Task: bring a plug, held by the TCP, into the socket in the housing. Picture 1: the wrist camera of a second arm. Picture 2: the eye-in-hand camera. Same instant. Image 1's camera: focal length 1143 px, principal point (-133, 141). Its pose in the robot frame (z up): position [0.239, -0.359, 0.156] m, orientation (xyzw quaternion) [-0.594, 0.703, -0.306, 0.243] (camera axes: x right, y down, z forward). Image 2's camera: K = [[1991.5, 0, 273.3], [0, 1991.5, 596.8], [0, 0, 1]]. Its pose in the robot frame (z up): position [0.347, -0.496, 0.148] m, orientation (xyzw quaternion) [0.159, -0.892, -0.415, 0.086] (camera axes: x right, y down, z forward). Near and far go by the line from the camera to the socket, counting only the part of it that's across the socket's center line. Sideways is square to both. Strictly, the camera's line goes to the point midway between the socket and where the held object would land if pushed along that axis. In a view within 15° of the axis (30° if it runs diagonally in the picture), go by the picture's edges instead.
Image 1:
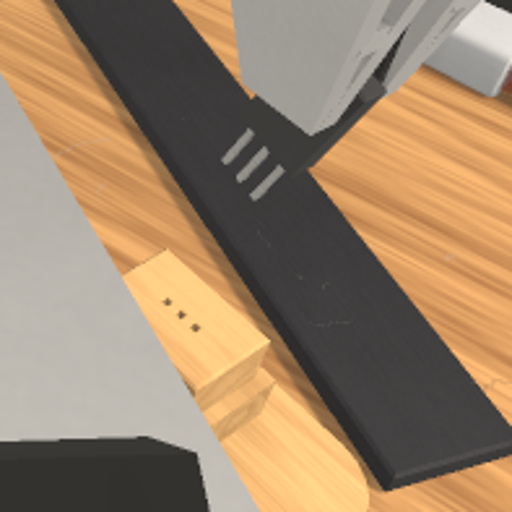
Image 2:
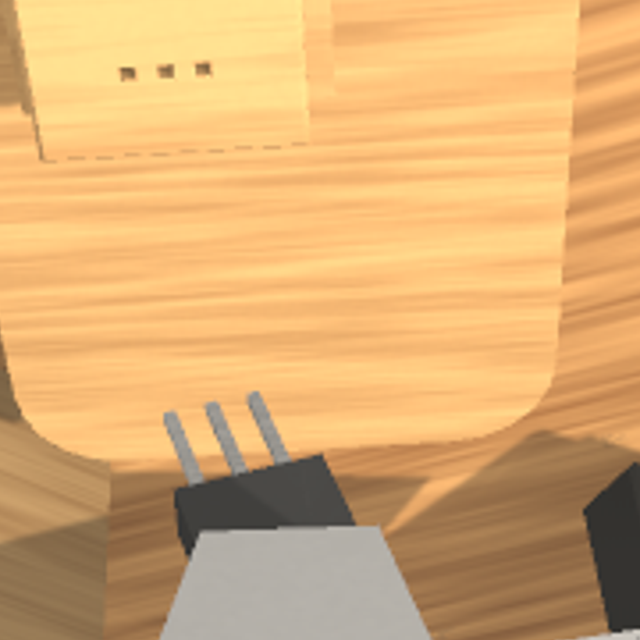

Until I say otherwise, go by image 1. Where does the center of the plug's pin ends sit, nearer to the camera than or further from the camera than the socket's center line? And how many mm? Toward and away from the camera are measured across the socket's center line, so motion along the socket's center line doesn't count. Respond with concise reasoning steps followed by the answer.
Image 1: tip at (240, 178), socket at (180, 314)
Image 2: tip at (211, 406), socket at (164, 73)
Let g be the gap along the axis, d the offset away from image 1's camera, and s the offset to the right in image 1
s ≈ 1.3 mm
In image 1 it looks 16.5 mm out along the axis: 0.65 g + 0.76 d = 16.5
In image 2 it looks 18.8 mm out along the axis: 0.58 g - 0.65 d - 0.49 s = 18.8
Solving: g = 29.5 mm, d = -3.5 mm
=> Nearer, 3.5 mm

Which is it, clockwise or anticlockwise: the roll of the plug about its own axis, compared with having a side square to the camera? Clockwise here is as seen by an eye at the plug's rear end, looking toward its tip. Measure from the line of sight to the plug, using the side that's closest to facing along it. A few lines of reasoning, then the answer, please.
Across its tip, its midline runs from (223, 158) to (256, 199)
Square to the camera, that would run from (219, 161) to (260, 196)
So it's rolled about 16° clockwise
=> Clockwise

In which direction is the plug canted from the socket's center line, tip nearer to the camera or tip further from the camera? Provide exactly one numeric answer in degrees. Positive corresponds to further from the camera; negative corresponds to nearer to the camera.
6

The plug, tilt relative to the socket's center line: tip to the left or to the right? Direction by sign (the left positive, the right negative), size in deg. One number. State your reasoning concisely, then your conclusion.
Tip at (240, 178)
10 mm back along its center line: (285, 129)
If it were straight, that would be at (263, 113)
The difference has a component of 26.4 px to the right
At about 9.96 px/mm, that's 26.4 / 9.96 = 2.7 mm
Its rear end leans asin(2.7 / 10) = 16° that way, so its tip points to the left
=> 16

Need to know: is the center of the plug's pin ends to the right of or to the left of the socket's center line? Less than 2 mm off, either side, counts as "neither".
neither

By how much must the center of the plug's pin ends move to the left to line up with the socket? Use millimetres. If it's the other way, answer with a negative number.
1.3

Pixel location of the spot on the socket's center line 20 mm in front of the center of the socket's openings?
(216, 211)

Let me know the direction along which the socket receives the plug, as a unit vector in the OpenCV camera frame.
[-0.02, 0.72, 0.69]

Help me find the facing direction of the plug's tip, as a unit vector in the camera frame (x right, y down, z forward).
[-0.22, 0.55, 0.81]

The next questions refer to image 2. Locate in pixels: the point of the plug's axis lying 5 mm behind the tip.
(235, 461)

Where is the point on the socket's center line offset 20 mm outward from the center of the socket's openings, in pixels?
(160, 270)

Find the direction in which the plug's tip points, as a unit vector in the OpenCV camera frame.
[-0.29, -0.69, 0.66]

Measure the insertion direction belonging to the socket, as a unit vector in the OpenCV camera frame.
[-0.02, -0.77, 0.64]

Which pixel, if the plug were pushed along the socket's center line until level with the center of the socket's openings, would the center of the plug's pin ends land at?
(210, 100)

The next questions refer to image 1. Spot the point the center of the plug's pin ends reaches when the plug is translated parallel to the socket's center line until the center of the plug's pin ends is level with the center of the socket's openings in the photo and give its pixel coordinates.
(183, 337)
